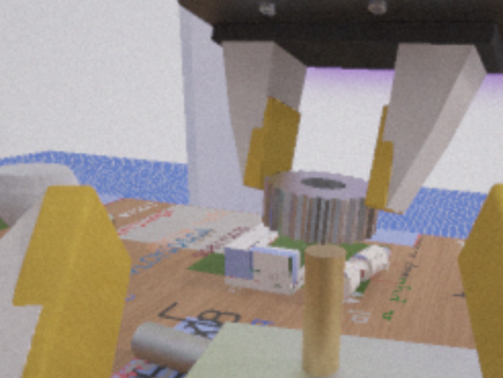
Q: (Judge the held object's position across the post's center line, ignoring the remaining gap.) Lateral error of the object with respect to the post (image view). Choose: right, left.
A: Left
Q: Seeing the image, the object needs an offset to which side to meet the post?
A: The right
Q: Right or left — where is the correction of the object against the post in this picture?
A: Right
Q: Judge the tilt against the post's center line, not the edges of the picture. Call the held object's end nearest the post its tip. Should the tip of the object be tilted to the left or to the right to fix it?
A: The tip should be tilted to the right.
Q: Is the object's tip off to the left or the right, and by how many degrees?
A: The left, 3°
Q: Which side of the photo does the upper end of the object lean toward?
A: The right.
